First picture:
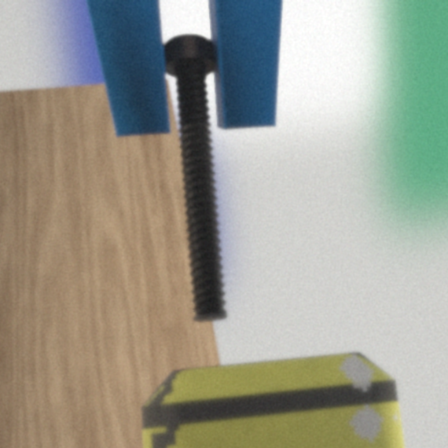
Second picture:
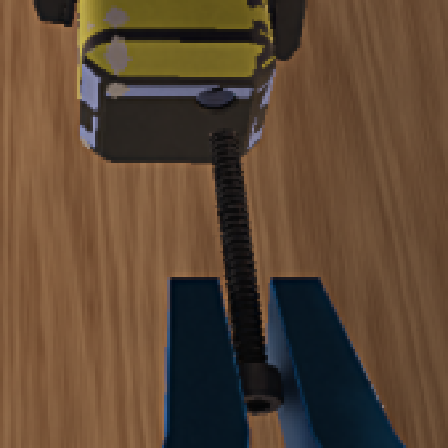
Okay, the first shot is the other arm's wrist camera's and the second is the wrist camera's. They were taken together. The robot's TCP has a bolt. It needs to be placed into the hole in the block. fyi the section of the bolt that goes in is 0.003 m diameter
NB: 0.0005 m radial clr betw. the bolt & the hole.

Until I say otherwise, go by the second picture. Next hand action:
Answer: It's lined up and straight, so push it straight in.
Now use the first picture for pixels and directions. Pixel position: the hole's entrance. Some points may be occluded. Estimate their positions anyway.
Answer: (218, 369)
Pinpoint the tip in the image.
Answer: (210, 319)
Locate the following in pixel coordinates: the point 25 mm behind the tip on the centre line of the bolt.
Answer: (188, 44)
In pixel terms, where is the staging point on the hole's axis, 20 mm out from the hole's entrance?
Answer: (199, 139)
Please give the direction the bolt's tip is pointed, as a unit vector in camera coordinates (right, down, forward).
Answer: [0.11, 0.97, -0.23]
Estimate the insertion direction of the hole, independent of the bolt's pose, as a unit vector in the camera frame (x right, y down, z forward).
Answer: [0.11, 0.97, -0.24]
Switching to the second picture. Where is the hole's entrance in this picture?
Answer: (215, 101)
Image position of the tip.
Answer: (223, 136)
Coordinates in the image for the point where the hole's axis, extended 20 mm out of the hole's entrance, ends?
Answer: (239, 297)
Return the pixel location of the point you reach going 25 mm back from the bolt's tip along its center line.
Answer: (256, 404)
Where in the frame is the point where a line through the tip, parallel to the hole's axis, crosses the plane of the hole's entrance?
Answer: (219, 100)
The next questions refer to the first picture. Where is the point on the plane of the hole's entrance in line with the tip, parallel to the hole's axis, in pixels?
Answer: (214, 369)
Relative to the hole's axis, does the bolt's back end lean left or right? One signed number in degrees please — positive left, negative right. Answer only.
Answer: -0.1
